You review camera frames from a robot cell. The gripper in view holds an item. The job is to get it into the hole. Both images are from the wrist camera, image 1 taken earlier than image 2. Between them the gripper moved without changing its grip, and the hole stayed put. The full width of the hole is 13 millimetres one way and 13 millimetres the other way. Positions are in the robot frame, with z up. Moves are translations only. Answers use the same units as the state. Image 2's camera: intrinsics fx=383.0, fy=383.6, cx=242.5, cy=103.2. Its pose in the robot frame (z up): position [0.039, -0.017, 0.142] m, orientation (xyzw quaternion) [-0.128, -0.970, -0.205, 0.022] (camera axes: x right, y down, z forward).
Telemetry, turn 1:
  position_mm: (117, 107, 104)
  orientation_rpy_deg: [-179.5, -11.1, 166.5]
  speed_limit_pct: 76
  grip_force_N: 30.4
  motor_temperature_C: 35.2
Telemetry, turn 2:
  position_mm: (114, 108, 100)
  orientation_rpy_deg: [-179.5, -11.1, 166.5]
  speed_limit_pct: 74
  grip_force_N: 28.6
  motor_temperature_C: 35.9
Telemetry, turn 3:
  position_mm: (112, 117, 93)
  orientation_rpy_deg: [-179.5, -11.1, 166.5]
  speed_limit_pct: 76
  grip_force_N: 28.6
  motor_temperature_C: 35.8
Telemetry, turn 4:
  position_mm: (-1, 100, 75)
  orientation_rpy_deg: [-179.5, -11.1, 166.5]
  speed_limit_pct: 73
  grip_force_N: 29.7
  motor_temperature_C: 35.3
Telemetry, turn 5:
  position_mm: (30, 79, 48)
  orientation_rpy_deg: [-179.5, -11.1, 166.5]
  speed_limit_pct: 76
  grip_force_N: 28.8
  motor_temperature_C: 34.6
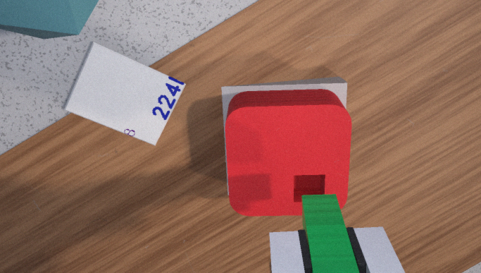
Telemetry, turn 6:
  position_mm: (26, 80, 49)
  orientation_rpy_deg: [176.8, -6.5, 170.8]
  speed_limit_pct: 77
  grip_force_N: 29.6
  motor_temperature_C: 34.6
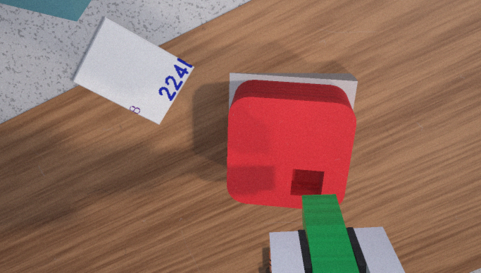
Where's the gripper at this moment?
(26, 80, 49)
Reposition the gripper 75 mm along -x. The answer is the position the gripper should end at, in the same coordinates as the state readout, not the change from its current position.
(-49, 80, 49)
